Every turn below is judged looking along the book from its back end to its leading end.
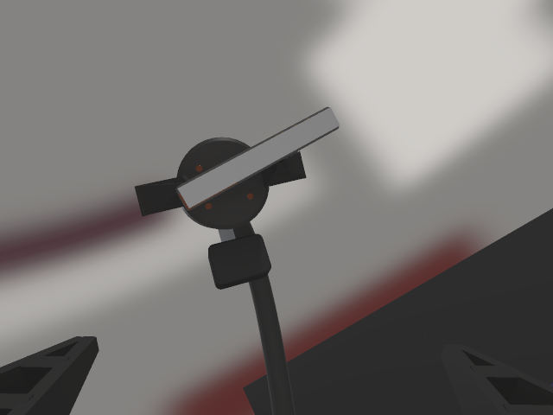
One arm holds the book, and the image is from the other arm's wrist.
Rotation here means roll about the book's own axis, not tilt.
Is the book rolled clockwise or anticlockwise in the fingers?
Clockwise
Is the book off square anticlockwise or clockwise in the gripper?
Clockwise
